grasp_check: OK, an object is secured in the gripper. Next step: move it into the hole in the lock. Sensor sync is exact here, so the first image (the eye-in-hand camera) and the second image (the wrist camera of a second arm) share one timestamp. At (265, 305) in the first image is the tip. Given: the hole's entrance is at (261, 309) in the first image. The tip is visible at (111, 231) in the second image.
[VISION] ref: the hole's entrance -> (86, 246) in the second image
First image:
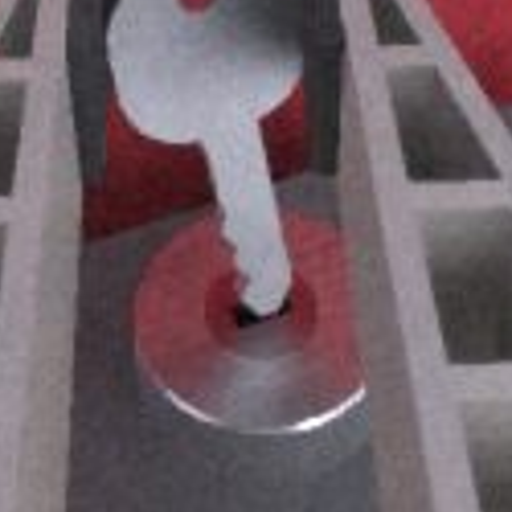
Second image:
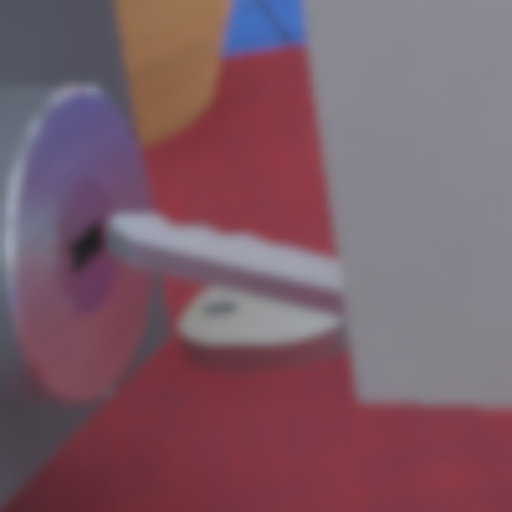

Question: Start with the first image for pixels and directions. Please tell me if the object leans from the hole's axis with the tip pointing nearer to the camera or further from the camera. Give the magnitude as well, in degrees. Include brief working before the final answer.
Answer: Tip at (265, 305)
30 mm back along its center line: (210, 65)
If it were straight, that would be at (265, 104)
The difference has a component of 47.2 px further from the camera
At about 7.63 px/mm, that's 47.2 / 7.63 = 6.2 mm
Its back end leans asin(6.2 / 30) = 12° that way, so its tip points nearer to the camera
=> nearer, 12°
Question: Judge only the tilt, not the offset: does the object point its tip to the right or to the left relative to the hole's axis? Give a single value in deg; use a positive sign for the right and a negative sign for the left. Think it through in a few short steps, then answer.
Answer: Tip at (265, 305)
30 mm back along its center line: (210, 65)
If it were straight, that would be at (265, 104)
The difference has a component of 56.2 px to the left
At about 10.54 px/mm, that's 56.2 / 10.54 = 5.3 mm
Its back end leans asin(5.3 / 30) = 10° that way, so its tip points to the right
=> +10
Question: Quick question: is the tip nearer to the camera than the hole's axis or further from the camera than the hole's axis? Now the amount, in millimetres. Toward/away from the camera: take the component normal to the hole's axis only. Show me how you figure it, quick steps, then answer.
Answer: The first image: tip at (265, 305), hole at (261, 309)
The second image: tip at (111, 231), hole at (86, 246)
Let g be the gap along the axis, d the offset away from the first image's camera, and s the offset to the right in the first image
s ≈ 0.5 mm
In the first image it looks 0.4 mm out along the axis: 0.58 g + 0.81 d = 0.4
In the second image it looks 2.1 mm out along the axis: 0.89 g - 0.01 d - 0.46 s = 2.1
Solving: g = 2.6 mm, d = -1.4 mm
=> nearer, 1.4 mm
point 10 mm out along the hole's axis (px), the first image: (260, 249)
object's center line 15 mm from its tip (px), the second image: (272, 270)
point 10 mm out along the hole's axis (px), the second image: (188, 249)
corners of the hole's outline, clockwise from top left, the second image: (67, 245), (100, 217), (105, 247), (73, 276)
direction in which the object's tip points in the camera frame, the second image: [-0.95, -0.26, 0.19]
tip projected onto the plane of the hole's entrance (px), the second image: (84, 230)
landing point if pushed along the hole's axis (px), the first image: (265, 320)
